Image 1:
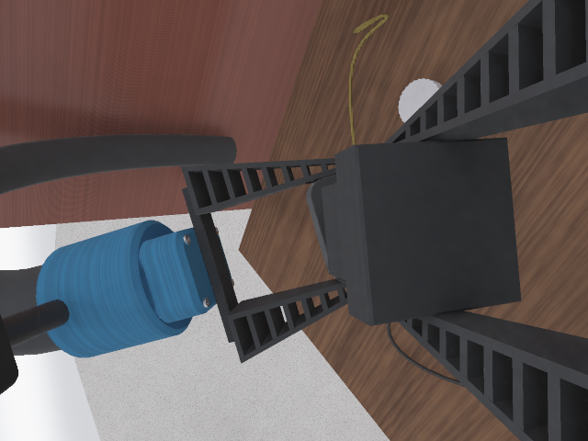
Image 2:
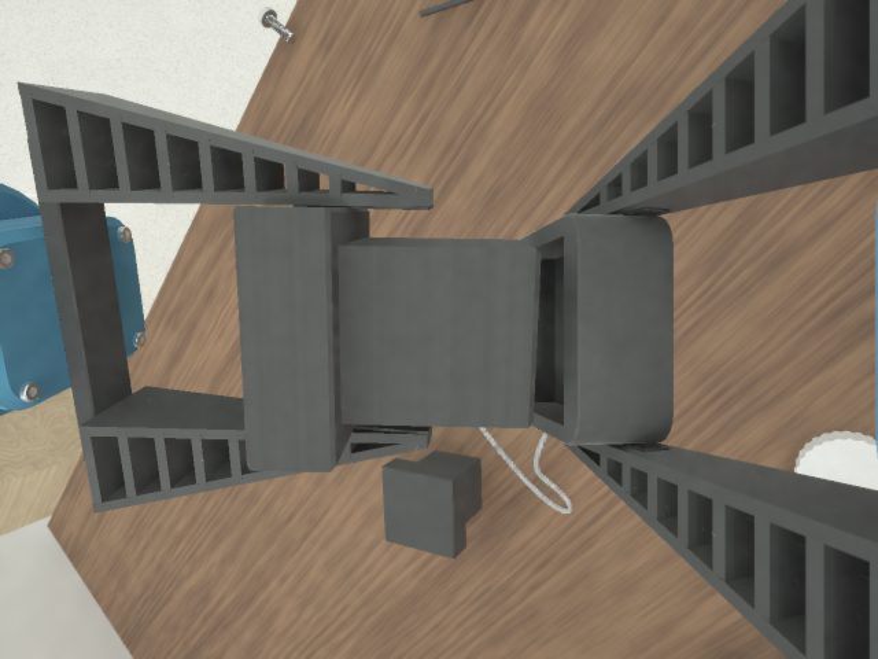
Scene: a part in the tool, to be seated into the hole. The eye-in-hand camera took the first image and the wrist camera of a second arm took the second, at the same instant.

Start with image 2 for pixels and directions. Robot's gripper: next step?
Swing the part's back end 10° towards the camera, pivoting on its tip. Roll it 11° counterclockwise, as seen from its back end. Shift the part 1.7 mm down in the image and 11.2 mm away from the camera. Then slide it straight in.

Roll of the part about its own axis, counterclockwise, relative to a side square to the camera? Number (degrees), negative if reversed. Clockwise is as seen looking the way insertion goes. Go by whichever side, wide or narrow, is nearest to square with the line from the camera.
-11

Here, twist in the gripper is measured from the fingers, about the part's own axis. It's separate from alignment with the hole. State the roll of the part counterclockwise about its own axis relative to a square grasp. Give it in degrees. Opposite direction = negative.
5
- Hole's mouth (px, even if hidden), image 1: (382, 216)
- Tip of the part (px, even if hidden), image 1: (364, 226)
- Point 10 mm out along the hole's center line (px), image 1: (388, 217)
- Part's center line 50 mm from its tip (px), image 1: (420, 227)
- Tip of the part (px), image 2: (527, 324)
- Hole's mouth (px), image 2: (534, 330)
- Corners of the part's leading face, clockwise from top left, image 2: (522, 244), (541, 254), (533, 421), (516, 376)
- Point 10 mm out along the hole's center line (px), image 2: (499, 330)
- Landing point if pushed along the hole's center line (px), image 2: (548, 324)
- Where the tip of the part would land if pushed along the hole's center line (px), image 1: (361, 226)
